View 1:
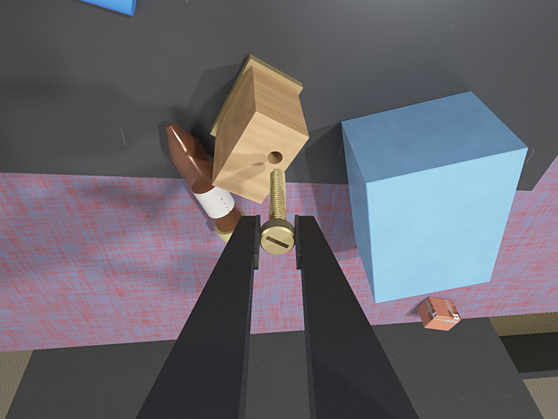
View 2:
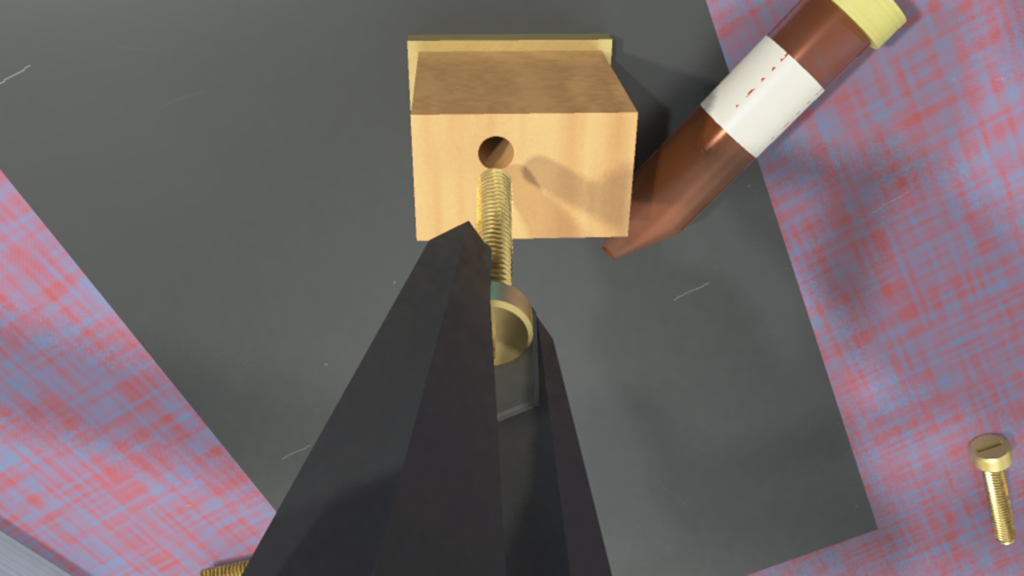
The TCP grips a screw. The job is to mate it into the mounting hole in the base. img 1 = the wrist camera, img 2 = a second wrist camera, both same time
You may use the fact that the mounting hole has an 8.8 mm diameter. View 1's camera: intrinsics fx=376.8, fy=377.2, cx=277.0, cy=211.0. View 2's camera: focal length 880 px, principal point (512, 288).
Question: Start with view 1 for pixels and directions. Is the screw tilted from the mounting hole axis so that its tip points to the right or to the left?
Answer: right

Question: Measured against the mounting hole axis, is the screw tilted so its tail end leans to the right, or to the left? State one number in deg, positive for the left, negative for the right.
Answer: 4

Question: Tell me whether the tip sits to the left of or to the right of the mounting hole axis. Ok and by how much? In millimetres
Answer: right, 0.2 mm

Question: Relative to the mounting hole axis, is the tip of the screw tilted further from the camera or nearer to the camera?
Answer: further

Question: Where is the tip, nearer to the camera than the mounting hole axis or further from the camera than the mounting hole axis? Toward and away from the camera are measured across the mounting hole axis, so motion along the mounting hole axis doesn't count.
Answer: nearer

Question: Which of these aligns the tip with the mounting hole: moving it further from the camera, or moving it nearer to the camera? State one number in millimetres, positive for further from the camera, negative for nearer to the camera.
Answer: 1.2
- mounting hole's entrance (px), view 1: (274, 157)
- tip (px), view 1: (277, 174)
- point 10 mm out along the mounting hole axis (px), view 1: (276, 168)
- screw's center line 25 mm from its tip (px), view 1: (277, 201)
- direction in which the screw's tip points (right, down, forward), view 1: [0.00, -0.59, 0.80]
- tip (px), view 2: (494, 182)
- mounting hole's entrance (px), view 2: (496, 153)
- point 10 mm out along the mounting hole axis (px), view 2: (498, 168)
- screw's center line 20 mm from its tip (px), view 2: (493, 230)
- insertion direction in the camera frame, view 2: [-0.06, -0.49, 0.87]
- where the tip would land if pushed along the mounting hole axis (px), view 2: (491, 155)
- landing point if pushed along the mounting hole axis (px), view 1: (275, 156)
